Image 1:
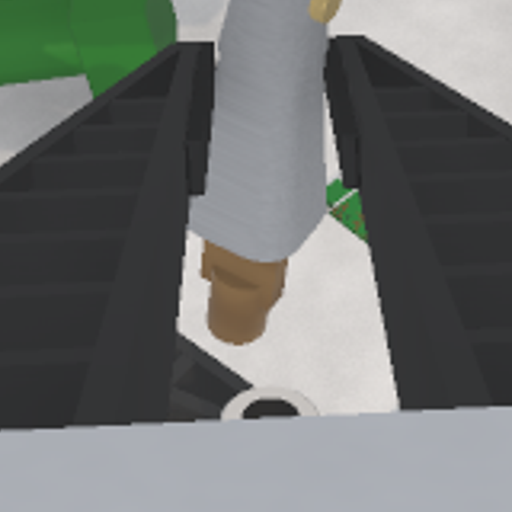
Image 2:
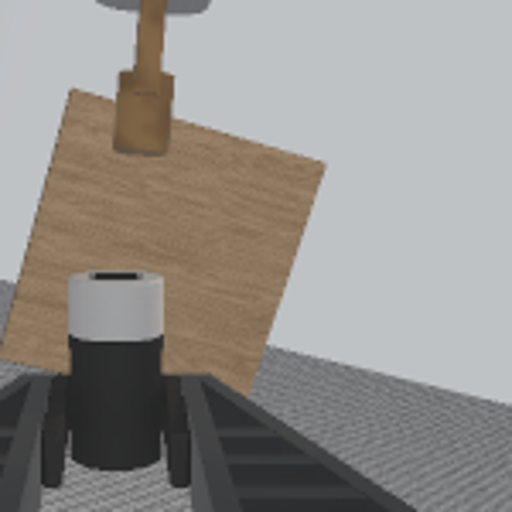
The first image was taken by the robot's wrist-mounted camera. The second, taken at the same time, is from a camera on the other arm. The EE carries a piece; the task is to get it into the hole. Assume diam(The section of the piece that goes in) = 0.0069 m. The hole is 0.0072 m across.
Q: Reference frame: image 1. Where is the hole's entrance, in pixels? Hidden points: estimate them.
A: [270, 418]

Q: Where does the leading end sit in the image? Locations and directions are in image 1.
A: [236, 323]

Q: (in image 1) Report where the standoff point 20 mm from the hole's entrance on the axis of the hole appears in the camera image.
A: [273, 287]

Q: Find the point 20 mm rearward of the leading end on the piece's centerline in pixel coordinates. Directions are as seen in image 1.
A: [253, 197]

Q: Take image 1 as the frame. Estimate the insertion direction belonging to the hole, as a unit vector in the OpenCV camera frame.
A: [-0.04, 0.84, 0.54]

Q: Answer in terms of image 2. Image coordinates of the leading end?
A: [140, 152]

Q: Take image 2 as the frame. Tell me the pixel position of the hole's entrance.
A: [116, 276]

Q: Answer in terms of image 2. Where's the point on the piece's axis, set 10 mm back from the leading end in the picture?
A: [147, 69]

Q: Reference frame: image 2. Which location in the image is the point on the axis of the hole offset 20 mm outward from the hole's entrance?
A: [116, 115]

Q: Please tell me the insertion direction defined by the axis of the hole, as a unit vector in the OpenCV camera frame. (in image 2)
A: [0.00, 0.98, 0.20]

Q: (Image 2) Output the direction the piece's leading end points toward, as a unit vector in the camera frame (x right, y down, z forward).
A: [-0.08, 1.00, 0.05]

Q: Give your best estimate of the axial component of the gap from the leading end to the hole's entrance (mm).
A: 16

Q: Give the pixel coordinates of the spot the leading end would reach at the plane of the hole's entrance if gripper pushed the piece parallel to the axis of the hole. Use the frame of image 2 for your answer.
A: [140, 279]

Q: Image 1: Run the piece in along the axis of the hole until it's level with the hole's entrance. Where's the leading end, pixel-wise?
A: [235, 423]

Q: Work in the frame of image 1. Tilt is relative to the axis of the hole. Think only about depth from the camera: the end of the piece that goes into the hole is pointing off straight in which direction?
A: Away from the camera

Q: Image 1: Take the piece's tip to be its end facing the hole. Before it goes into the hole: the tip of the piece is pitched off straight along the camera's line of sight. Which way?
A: Away from the lens

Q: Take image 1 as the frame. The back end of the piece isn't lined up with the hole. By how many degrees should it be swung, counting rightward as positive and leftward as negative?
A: -5°

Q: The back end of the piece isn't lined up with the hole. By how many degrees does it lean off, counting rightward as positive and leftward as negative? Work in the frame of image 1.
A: +5°

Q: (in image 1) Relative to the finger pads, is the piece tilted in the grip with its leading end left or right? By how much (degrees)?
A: 8 degrees left

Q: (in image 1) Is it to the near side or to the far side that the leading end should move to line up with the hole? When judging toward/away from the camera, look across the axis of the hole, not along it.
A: far side

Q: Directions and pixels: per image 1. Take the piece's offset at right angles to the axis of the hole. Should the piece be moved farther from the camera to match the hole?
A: Yes

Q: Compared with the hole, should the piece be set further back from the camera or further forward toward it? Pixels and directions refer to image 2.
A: Further back

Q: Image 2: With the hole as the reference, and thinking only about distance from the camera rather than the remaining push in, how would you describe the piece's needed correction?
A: Further from the camera
